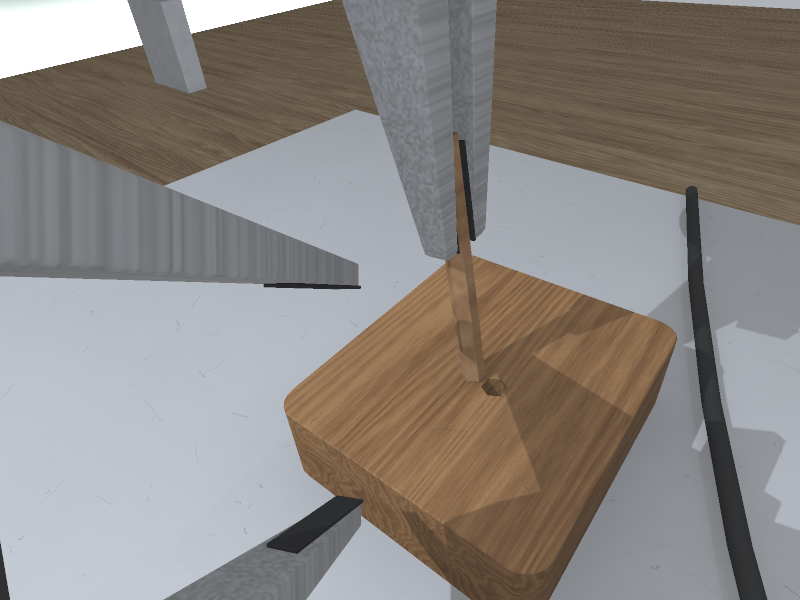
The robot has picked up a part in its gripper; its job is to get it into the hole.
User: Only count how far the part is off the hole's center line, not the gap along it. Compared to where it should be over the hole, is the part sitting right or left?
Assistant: left
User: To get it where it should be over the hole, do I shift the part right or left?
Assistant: right
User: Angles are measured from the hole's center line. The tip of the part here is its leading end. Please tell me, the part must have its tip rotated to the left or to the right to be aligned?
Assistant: To the left.
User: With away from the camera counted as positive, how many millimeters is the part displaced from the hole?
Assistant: 4 mm
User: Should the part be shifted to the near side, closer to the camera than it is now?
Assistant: Yes
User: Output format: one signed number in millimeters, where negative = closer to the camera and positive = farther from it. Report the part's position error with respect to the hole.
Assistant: 4
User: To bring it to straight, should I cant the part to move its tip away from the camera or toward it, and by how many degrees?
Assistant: Tip away from the camera, 5°
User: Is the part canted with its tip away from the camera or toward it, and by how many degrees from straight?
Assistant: Tip toward the camera, 5°
